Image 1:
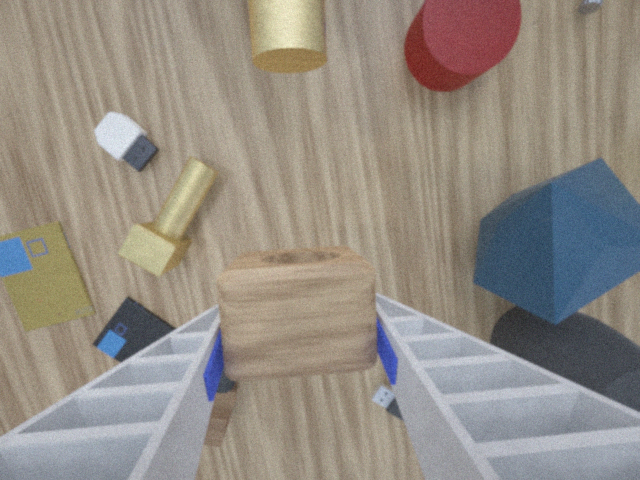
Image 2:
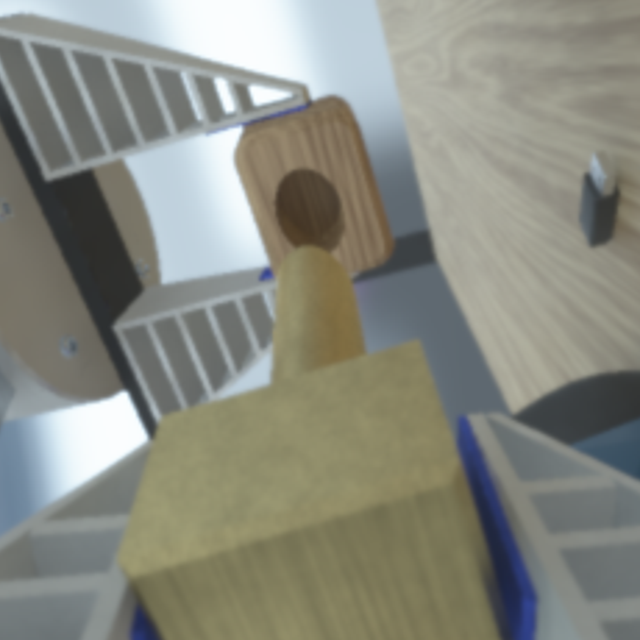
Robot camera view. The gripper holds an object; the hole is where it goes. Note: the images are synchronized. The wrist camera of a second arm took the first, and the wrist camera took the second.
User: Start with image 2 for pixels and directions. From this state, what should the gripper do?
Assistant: It's lined up and straight, so slide it straight in.

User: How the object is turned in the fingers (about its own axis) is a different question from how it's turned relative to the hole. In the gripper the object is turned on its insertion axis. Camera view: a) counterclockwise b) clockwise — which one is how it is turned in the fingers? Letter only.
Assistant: a

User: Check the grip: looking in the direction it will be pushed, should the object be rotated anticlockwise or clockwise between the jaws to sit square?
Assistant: It should be rotated clockwise between the jaws.
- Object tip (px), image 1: (290, 61)
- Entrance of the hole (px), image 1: (301, 256)
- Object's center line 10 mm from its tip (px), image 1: (287, 15)
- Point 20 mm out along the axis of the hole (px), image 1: (296, 175)
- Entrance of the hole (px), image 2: (310, 213)
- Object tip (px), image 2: (317, 298)
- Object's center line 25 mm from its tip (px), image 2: (322, 378)
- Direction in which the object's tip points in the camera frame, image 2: [-0.08, -0.34, 0.94]
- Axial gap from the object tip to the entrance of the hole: 46.0 mm
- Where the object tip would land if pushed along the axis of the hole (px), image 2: (311, 213)
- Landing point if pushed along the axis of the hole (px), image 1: (301, 256)
